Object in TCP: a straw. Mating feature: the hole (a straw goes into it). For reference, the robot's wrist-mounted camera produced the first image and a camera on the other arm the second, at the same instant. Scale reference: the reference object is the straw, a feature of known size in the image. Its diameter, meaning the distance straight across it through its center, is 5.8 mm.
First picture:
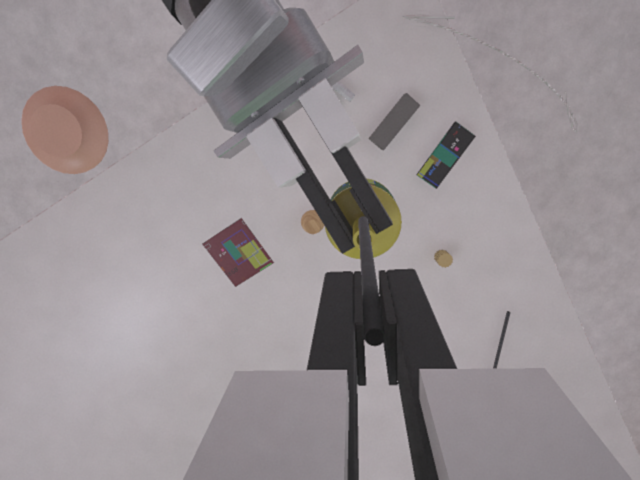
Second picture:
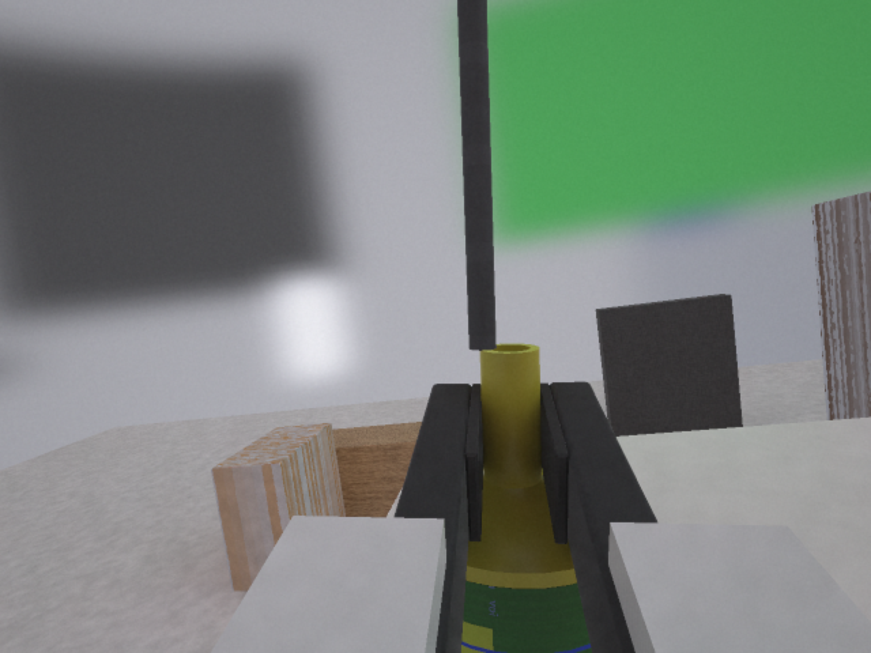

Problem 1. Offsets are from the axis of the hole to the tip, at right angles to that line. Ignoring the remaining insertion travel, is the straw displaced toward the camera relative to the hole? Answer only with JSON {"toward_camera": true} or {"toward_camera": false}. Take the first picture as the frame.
{"toward_camera": true}
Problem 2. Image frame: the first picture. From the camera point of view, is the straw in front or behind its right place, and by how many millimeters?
In front, 12.5 mm
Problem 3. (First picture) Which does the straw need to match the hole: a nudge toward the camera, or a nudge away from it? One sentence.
It needs a nudge away from the camera.
